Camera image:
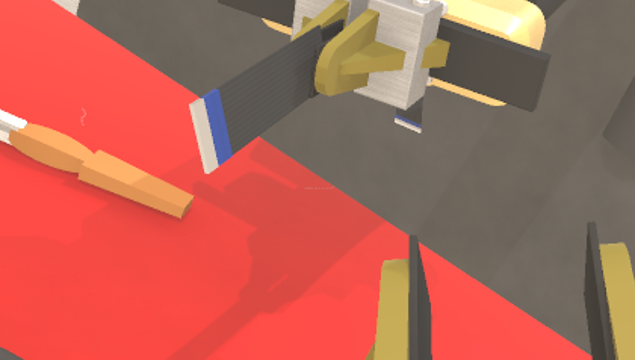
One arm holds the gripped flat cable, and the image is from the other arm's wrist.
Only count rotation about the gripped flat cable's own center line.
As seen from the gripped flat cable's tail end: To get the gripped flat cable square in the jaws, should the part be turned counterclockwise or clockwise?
Counterclockwise

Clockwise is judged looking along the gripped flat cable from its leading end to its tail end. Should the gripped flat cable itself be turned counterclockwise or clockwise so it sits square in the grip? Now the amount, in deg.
Clockwise, 15°

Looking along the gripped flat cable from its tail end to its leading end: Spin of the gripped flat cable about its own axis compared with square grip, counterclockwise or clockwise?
Clockwise
